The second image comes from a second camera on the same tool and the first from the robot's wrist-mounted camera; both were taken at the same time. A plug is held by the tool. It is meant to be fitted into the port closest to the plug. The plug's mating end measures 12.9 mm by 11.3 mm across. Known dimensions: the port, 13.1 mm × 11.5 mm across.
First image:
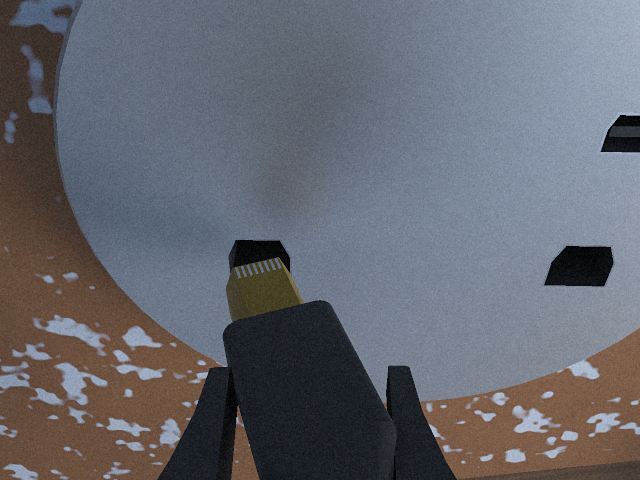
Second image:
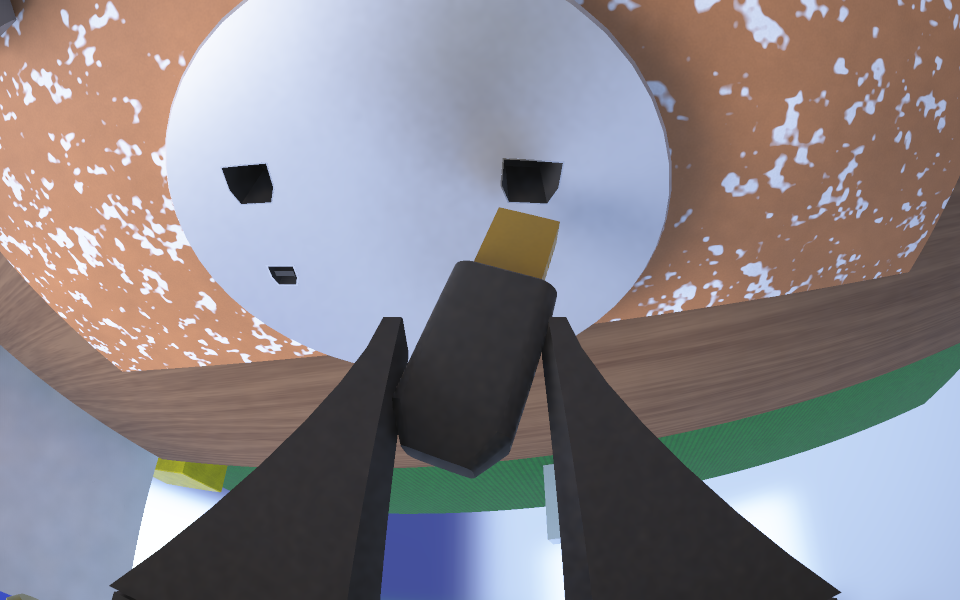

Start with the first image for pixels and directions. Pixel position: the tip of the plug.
(258,284)
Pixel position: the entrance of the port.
(259,260)
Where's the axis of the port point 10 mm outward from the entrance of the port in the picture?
(254,293)
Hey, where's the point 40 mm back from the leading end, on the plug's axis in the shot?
(321,443)
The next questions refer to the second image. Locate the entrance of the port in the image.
(530,182)
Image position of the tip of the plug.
(527,232)
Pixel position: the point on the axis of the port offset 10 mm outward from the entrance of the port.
(535,208)
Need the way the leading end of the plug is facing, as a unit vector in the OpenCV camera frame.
[0.33, -0.78, 0.53]
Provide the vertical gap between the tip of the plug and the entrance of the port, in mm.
12.2 mm
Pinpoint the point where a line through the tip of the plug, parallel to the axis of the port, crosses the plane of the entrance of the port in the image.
(523,199)
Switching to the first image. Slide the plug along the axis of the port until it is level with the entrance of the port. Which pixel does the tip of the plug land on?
(263,243)
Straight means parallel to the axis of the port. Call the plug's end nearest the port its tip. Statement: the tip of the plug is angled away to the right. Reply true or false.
false
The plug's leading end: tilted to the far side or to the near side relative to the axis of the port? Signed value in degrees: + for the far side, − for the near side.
10
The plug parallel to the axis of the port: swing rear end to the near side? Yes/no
no
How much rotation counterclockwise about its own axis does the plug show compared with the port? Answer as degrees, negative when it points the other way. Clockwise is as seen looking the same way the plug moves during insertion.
2
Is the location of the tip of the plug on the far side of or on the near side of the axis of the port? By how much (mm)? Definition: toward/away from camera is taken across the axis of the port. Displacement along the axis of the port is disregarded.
near side, 4.9 mm
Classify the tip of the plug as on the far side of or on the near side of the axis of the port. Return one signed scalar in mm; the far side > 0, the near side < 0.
-4.9
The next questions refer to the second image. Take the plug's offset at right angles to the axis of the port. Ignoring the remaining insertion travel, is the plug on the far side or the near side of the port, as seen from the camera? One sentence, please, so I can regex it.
It is on the far side.
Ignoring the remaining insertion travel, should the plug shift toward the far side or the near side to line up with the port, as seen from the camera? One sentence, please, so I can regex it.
It should shift toward the near side.
